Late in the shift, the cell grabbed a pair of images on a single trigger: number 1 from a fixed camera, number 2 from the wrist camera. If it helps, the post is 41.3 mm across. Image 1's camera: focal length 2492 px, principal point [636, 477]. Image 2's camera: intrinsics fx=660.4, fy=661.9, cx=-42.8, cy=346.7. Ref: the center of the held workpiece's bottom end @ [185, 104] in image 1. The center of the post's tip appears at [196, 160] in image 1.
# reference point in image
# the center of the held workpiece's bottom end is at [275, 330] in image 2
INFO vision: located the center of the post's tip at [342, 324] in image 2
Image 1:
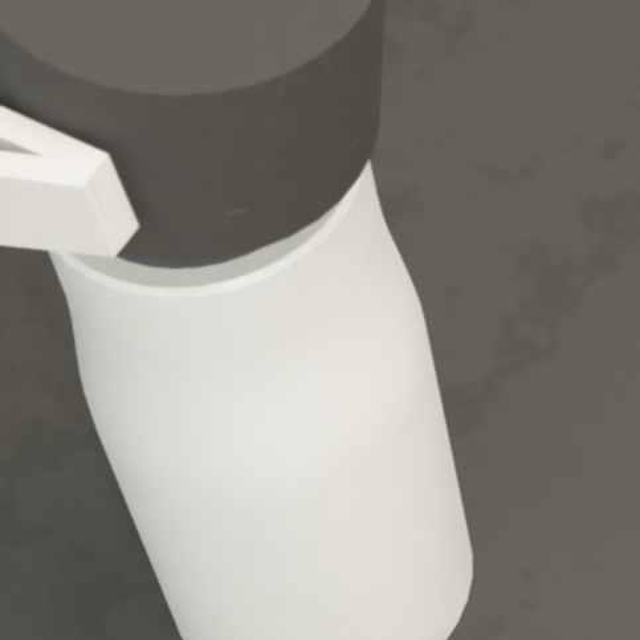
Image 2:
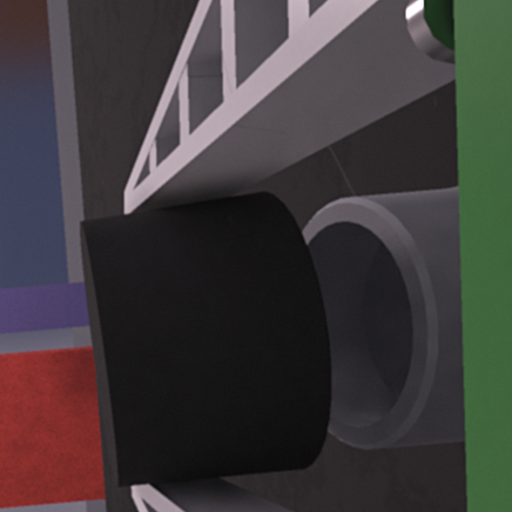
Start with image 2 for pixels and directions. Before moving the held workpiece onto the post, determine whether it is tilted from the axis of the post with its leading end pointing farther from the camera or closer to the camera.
closer
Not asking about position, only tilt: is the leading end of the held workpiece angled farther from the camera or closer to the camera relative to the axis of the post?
closer
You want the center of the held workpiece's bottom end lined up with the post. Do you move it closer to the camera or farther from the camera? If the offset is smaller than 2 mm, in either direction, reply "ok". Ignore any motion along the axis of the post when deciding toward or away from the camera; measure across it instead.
ok
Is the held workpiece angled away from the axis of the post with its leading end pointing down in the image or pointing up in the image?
up
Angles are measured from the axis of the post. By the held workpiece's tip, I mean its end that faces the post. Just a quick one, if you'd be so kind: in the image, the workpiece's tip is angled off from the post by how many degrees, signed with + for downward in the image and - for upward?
-3°
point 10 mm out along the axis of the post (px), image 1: [180, 104]
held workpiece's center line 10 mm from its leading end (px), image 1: [182, 48]
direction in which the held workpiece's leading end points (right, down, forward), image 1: [-0.12, 0.52, 0.85]
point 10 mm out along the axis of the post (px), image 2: [282, 329]
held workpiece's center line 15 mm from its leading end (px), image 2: [183, 342]
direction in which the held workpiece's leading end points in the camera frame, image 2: [0.98, -0.13, -0.17]
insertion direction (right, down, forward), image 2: [1.00, -0.09, 0.00]
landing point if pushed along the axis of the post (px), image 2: [338, 324]
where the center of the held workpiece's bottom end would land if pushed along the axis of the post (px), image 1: [203, 163]
